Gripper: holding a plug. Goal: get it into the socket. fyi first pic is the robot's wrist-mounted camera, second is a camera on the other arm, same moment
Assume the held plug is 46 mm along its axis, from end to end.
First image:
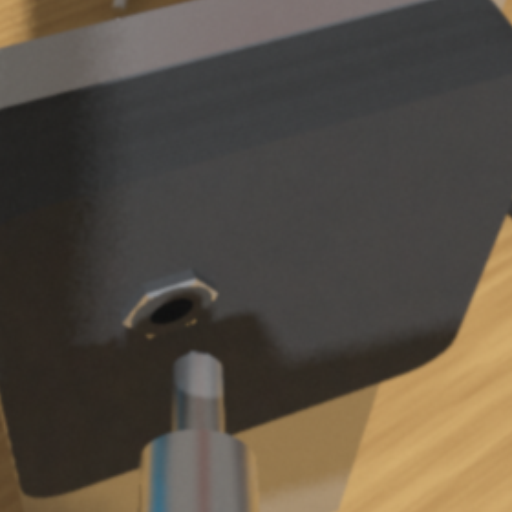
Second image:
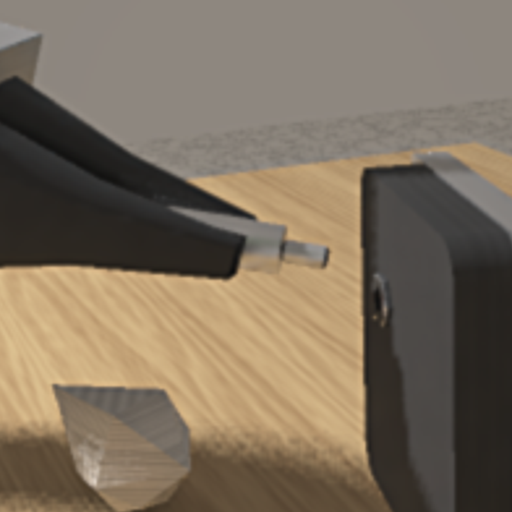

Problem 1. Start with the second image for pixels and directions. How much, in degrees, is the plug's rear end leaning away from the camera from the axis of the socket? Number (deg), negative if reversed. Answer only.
16

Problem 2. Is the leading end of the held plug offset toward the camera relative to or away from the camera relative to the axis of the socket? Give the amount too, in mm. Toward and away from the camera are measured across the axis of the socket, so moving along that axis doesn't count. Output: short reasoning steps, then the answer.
The second image: leading end at (328, 258), socket at (378, 300)
The first image: leading end at (197, 362), socket at (171, 311)
Let g be the gap along the axis, d the offset away from the second image's camera, and s the offset downward in the second image
s ≈ -10.7 mm
In the second image it looks 10.5 mm out along the axis: 0.97 g + 0.24 d = 10.5
In the first image it looks 0.8 mm across the axis (right is positive): -0.99 d + 0.16 s = 0.8
Solving: g = 11.5 mm, d = -2.5 mm
Answer: Toward, 2.5 mm

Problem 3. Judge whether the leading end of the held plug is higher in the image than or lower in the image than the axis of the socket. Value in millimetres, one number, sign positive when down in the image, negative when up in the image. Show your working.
Leading end at (328, 258), socket at (378, 300)
Gap along the axis ≈ 11.5 mm
Pushed straight in, it lands at (376, 254)
Its miss has a component of 46.1 px up in the image
Scale that way ≈ 4.29 px/mm
Offset = 46.1 / 4.29 = 10.7 mm
Answer: -10.7
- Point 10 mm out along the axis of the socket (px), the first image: (198, 389)
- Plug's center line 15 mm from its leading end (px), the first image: (198, 504)
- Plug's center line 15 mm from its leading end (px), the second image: (265, 247)
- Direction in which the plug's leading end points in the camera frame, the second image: [0.98, 0.16, -0.13]
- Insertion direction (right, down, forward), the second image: [0.98, -0.07, 0.17]
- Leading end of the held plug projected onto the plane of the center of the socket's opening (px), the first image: (164, 269)

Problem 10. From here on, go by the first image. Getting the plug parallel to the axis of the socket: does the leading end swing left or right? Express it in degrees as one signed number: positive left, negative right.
18

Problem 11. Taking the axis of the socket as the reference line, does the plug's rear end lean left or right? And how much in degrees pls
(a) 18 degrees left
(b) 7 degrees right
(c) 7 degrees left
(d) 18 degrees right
a
